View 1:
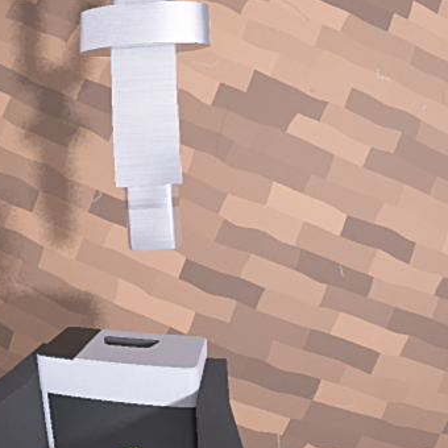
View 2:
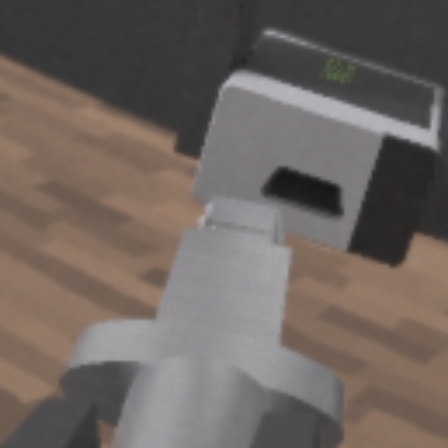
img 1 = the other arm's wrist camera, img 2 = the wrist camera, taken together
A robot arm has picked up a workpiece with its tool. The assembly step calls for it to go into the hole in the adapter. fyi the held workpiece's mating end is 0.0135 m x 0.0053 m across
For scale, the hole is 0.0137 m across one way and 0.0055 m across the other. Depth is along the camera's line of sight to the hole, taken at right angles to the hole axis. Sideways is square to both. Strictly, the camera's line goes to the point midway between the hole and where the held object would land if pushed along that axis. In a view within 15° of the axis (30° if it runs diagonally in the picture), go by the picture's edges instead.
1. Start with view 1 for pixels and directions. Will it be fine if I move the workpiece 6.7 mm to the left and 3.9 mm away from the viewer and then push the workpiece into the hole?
No. Tilt the workpiece's back end 5 degrees to the right and 3 degrees toward the viewer, pivoting on its tip. Twist it 6 degrees clockwise, as seen from its back end. Then make that move, and push it straight in.
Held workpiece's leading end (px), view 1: (154,249)
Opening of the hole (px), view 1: (129,342)
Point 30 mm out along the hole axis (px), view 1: (127,228)
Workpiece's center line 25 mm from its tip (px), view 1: (147,146)
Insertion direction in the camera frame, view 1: [-0.02, 1.00, -0.05]
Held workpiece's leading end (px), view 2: (244,215)
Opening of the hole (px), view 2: (305,192)
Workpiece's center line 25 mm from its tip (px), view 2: (228,284)
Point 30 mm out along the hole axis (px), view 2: (281,253)
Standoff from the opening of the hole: 25.4 mm
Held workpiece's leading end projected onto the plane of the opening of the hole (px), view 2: (268,167)
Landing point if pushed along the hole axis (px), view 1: (156,347)
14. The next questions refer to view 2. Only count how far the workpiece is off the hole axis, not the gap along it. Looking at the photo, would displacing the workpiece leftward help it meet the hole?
No
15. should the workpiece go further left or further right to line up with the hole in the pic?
further right
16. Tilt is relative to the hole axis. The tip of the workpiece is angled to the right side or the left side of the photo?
It is angled to the left side.
